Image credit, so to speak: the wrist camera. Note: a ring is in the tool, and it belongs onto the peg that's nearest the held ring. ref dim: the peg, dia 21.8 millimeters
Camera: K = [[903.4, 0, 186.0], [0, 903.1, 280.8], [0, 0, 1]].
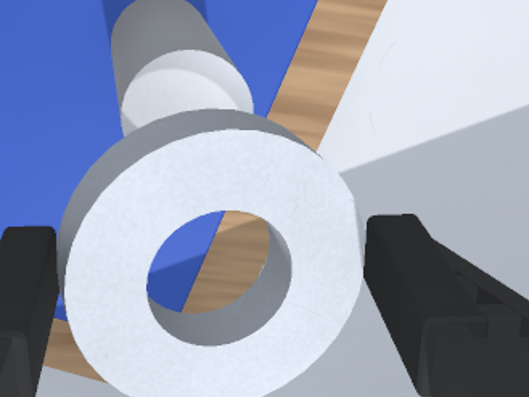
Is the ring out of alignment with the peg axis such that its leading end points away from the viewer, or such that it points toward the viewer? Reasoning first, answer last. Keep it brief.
Leading end at (201, 251)
10 mm back along its center line: (219, 278)
If it were straight, that would be at (209, 278)
The difference has a component of 3.5 px away from the viewer
At about 5.98 px/mm, that's 3.5 / 5.98 = 0.6 mm
Its rear end leans asin(0.6 / 10) = 3° that way, so its leading end points toward the viewer
Final answer: toward

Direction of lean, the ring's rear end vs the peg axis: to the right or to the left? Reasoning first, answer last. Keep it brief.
Leading end at (201, 251)
10 mm back along its center line: (219, 278)
If it were straight, that would be at (209, 278)
The difference has a component of 9.0 px to the right
At about 6.73 px/mm, that's 9.0 / 6.73 = 1.3 mm
Its rear end leans asin(1.3 / 10) = 7° that way, so its leading end points to the left
Final answer: right

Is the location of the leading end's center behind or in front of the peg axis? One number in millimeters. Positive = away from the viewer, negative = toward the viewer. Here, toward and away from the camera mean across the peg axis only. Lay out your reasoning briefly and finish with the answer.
Leading end at (201, 251), peg at (187, 117)
Gap along the axis ≈ 14.1 mm
Pushed straight on, it lands at (192, 217)
Its miss has a component of 96.4 px away from the viewer
Scale that way ≈ 5.63 px/mm
Offset = 96.4 / 5.63 = 17.1 mm
Final answer: 17.1
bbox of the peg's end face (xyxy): [121, 50, 253, 180]
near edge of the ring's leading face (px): (158, 118)
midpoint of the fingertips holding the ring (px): (211, 252)
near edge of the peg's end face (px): (167, 53)
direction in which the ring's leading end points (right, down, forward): [-0.25, -0.44, 0.86]
